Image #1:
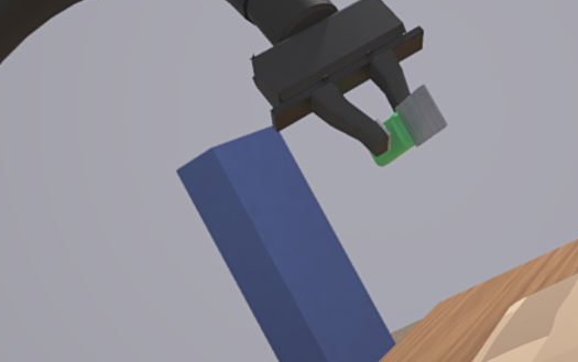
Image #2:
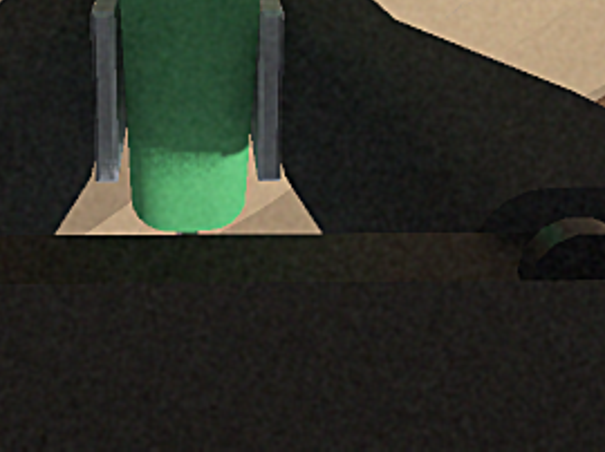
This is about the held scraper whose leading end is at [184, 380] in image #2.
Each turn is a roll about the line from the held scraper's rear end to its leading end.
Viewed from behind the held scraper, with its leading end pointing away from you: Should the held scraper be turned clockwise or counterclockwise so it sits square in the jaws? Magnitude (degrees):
Clockwise, 3 degrees

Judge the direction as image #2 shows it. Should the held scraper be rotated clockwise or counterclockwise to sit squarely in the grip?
Clockwise
